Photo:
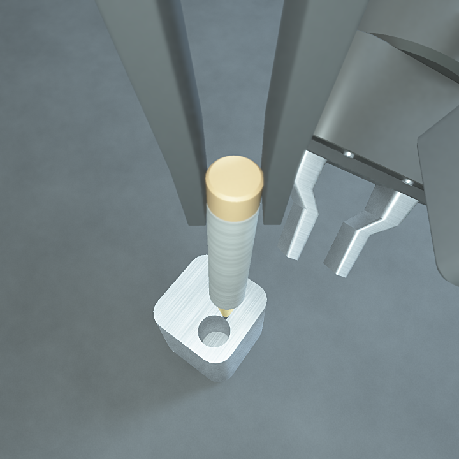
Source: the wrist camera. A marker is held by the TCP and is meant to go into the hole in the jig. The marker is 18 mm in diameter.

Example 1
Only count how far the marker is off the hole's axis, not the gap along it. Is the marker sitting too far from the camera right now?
Yes
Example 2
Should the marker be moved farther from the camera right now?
No
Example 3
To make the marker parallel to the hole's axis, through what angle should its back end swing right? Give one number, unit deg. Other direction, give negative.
-2.7
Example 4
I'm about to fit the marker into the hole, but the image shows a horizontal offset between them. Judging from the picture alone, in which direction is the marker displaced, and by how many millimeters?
Right, 7 mm.
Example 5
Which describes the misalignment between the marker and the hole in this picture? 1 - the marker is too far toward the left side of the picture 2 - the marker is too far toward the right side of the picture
2
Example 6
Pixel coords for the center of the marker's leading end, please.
(225, 318)
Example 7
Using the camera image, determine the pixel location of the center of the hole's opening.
(214, 330)
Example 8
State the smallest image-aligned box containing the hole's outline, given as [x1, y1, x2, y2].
[197, 315, 230, 347]
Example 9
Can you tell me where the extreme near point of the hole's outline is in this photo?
(215, 347)
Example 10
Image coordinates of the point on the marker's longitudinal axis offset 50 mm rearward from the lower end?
(227, 283)
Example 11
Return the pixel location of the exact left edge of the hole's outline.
(197, 333)
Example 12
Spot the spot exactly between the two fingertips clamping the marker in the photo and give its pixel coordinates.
(234, 196)
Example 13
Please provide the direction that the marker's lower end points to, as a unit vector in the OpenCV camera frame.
[-0.03, 0.52, 0.86]
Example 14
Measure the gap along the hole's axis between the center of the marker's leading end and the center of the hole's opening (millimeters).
0 mm
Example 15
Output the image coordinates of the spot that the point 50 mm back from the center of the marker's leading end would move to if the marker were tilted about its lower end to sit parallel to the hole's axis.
(222, 283)
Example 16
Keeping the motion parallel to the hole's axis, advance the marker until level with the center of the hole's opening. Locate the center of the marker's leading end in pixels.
(225, 318)
